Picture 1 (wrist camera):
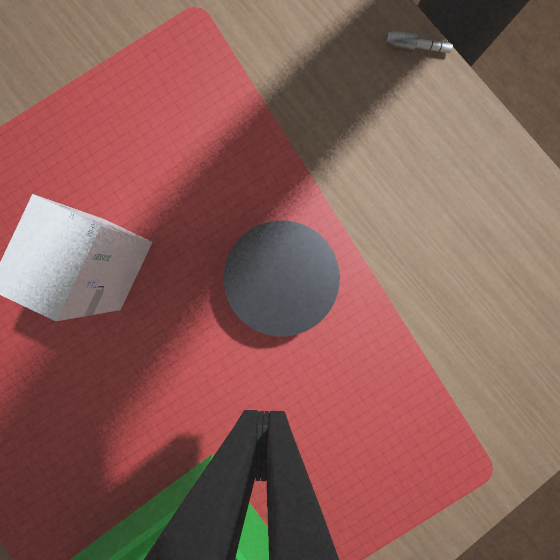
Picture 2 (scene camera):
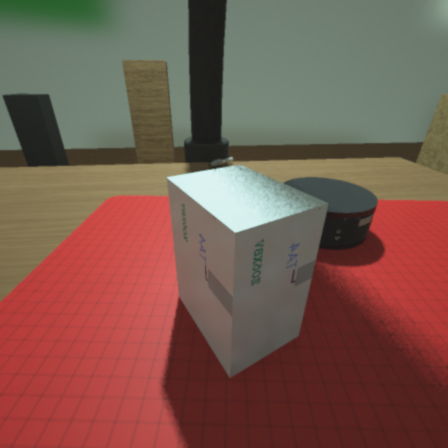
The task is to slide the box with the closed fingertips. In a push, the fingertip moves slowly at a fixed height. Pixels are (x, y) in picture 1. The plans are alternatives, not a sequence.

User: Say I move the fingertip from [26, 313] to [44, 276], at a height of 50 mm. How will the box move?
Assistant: It slides, and turns clockwise by about 15° (seen from above).

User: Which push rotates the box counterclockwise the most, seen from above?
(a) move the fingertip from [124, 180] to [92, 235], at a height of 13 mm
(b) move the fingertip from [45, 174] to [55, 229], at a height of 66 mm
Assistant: (a)
